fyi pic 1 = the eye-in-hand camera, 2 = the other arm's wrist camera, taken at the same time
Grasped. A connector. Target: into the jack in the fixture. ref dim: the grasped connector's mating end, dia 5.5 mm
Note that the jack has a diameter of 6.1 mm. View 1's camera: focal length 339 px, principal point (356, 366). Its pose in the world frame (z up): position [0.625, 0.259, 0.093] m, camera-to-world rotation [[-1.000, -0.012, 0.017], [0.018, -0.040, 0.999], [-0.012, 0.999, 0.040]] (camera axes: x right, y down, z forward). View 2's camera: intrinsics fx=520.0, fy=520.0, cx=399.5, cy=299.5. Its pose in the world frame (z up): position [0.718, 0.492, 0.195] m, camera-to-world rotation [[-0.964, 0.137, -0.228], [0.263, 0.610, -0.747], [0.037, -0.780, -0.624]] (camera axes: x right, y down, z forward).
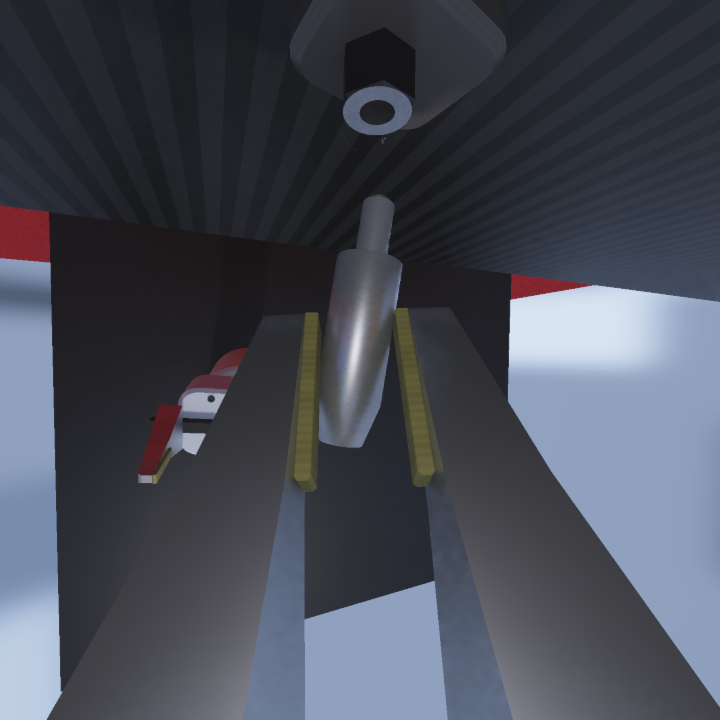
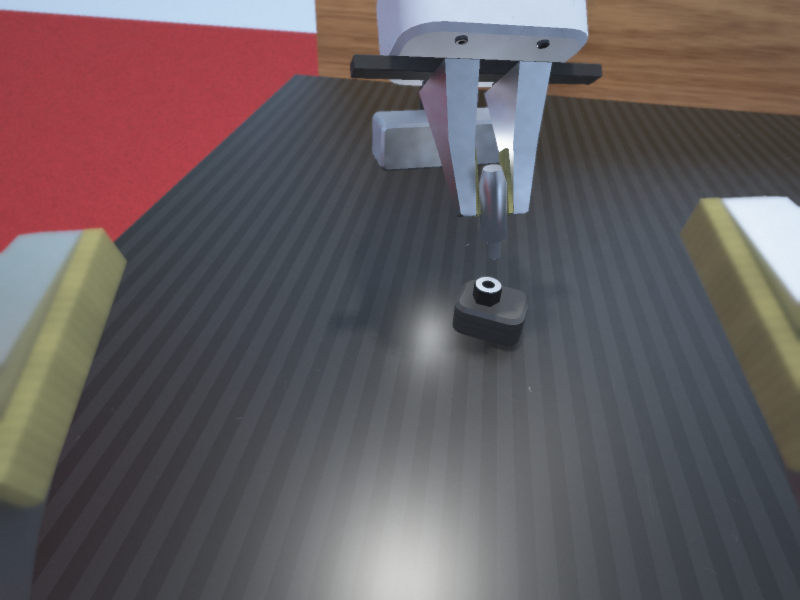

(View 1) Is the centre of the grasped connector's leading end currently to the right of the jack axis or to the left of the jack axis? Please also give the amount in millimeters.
Right, 0.6 mm
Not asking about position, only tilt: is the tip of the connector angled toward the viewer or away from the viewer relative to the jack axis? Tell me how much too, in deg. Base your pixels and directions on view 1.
Away, 5 degrees
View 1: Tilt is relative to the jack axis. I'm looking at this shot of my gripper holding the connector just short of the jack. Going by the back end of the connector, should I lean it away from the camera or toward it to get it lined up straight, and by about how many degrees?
Away from the camera, 5°
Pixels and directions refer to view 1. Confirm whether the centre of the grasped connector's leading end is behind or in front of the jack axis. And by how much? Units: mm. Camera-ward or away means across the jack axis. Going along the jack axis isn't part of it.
In front, 0.1 mm
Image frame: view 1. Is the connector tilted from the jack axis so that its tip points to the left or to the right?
Right
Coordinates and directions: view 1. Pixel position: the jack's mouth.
(377, 112)
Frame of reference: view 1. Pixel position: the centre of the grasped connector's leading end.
(379, 200)
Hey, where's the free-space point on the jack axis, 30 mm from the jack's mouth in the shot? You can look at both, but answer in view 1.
(374, 289)
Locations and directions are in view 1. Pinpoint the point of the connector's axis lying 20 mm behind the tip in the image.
(361, 313)
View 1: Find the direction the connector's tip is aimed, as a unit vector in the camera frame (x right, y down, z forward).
[0.16, -0.99, 0.04]
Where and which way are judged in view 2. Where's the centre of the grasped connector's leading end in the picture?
(494, 257)
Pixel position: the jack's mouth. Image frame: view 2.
(488, 284)
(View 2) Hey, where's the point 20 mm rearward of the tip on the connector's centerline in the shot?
(493, 217)
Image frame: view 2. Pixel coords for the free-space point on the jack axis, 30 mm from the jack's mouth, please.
(498, 228)
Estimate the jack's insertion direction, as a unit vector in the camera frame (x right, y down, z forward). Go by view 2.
[-0.04, 0.78, 0.62]
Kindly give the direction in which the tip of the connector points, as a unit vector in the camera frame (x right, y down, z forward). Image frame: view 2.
[0.13, 0.80, 0.59]
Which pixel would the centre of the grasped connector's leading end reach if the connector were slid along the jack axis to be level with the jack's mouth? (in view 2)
(489, 284)
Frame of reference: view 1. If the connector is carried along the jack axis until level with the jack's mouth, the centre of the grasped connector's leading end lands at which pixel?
(380, 112)
